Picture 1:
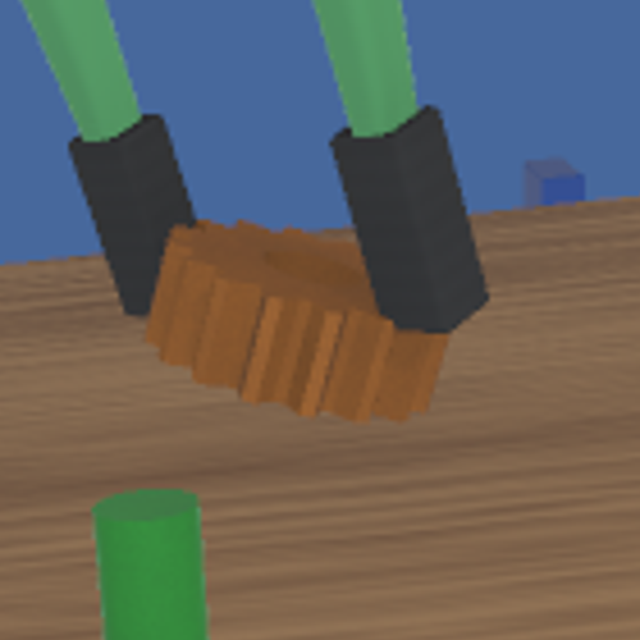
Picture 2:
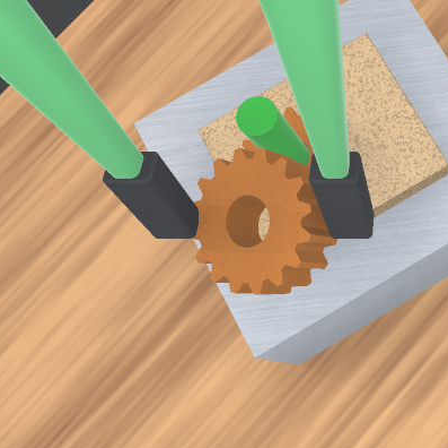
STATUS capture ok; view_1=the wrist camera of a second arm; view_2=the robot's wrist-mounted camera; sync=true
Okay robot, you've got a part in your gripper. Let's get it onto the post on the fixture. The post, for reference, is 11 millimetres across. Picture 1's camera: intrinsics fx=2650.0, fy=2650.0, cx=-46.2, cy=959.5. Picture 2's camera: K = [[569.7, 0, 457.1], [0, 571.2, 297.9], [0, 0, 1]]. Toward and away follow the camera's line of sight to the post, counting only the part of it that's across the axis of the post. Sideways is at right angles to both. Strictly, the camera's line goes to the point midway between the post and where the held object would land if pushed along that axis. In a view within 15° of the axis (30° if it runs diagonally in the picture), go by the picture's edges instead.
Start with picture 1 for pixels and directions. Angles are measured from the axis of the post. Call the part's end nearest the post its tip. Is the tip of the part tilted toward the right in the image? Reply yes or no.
no
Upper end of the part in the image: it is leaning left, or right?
right
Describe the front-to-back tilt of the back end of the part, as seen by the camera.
Leaning toward the camera
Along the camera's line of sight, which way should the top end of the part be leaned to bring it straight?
Away from the camera
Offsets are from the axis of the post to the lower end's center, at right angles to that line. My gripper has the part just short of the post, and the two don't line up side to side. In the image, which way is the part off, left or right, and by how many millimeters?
Right, 15.8 mm
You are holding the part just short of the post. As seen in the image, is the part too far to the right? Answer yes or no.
Yes
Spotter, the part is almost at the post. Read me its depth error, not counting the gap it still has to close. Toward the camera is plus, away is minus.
-28.7 mm
